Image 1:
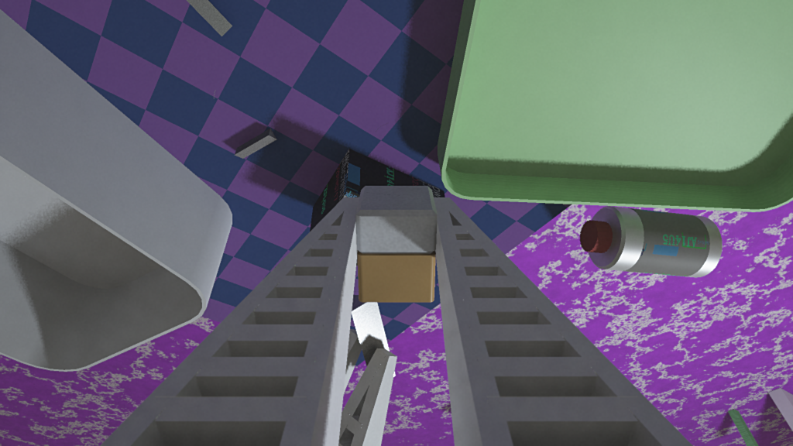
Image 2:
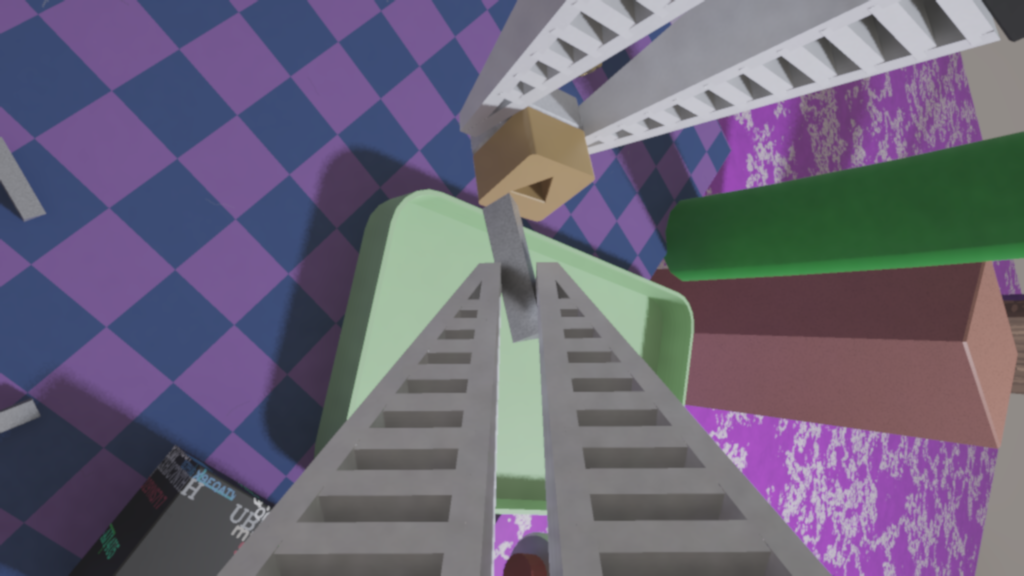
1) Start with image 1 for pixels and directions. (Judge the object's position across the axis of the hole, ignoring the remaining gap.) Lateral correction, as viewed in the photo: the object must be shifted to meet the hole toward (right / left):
Right
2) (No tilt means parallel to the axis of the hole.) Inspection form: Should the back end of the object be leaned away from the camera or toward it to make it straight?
The back end should be leaned 4.2° toward the camera.
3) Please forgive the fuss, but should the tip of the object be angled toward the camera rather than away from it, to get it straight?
No
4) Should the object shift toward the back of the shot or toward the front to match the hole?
Toward the front
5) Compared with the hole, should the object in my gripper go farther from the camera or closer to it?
It should go closer to the camera.
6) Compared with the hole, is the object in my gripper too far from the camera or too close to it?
It's too far from the camera.
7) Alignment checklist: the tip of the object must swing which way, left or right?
right
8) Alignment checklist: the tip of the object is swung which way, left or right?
left
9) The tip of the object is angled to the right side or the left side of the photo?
It is angled to the left side.
